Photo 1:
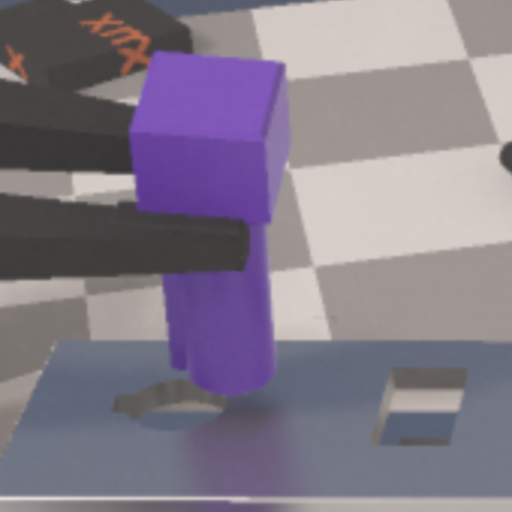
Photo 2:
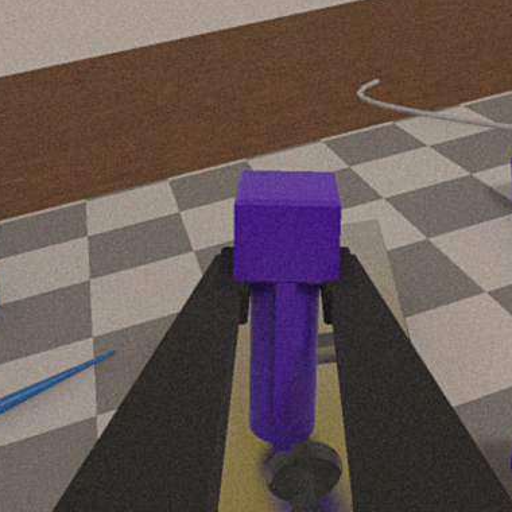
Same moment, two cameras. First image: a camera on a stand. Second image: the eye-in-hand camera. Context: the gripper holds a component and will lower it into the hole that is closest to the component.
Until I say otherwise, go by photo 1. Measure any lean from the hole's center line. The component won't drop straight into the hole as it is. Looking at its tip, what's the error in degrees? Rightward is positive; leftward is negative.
-3°
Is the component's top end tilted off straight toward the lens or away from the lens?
Toward the lens, 12 degrees.
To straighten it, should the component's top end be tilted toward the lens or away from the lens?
Away from the lens, 12 degrees.
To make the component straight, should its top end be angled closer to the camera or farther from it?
It should be angled farther from the camera.
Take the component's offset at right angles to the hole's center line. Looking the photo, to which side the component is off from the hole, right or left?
Right
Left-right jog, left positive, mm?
11.0 mm
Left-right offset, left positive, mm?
-11.0 mm
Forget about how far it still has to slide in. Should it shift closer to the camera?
Yes
